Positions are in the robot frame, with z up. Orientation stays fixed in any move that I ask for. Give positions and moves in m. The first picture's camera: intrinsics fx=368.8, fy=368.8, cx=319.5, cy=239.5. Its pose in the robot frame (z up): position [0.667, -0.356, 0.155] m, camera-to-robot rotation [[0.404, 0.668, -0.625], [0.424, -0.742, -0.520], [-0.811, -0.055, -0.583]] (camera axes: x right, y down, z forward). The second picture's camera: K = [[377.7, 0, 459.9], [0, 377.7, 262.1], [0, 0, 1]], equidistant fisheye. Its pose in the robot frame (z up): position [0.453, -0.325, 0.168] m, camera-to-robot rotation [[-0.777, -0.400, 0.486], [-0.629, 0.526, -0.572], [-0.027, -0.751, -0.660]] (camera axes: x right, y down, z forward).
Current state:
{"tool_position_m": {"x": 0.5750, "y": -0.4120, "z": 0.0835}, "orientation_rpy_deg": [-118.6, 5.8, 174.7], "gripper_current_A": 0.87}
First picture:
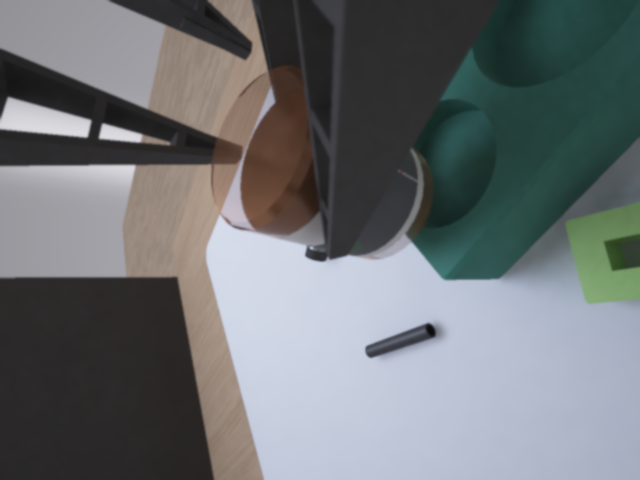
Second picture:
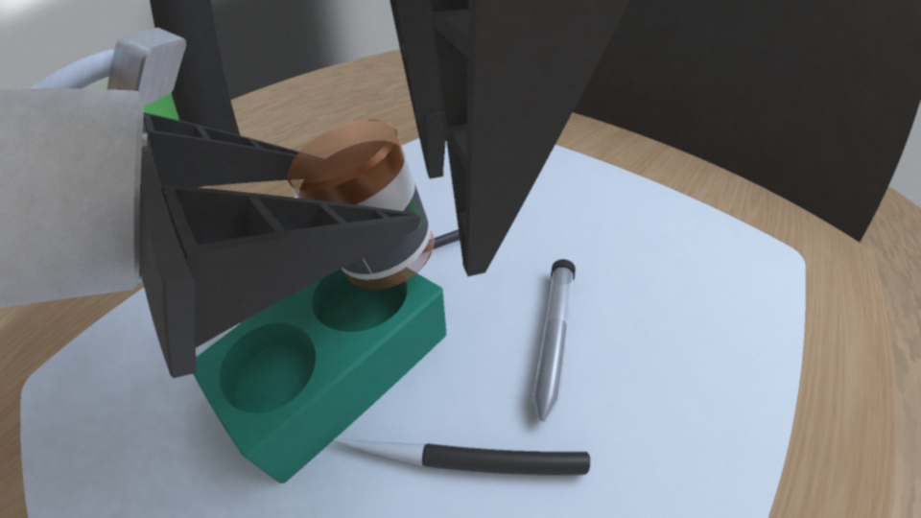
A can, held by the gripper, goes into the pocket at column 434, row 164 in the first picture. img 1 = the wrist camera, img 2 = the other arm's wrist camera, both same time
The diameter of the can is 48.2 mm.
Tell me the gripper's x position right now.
0.5750
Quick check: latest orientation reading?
[-118.6, 5.8, 174.7]
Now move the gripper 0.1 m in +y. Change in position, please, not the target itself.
{"x": 0.0000, "y": 0.1000, "z": 0.0000}
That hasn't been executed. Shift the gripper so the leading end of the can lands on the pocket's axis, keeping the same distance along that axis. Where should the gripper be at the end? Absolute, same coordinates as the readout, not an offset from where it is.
{"x": 0.5773, "y": -0.3904, "z": 0.0835}
